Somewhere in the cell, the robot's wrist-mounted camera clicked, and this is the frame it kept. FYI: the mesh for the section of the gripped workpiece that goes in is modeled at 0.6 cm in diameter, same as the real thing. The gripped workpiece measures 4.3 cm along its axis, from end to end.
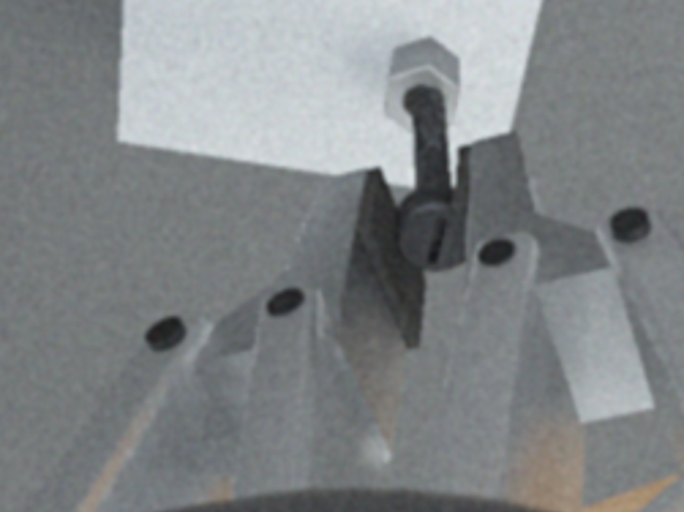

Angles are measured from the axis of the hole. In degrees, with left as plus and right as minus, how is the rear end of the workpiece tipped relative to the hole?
-3°
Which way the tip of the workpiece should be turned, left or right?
It should be turned to the right.
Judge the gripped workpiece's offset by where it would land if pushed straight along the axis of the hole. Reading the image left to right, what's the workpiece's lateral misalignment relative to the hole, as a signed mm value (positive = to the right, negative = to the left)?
+1.2 mm
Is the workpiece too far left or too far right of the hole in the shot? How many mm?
Right, 1.2 mm
